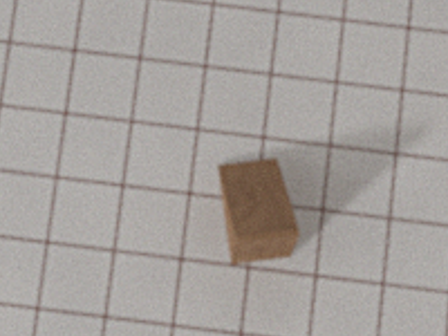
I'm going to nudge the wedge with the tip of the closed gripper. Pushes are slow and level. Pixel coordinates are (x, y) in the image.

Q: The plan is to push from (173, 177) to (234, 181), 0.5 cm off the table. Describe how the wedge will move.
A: It slides, and turns clockwise by about 35° (seen from above).
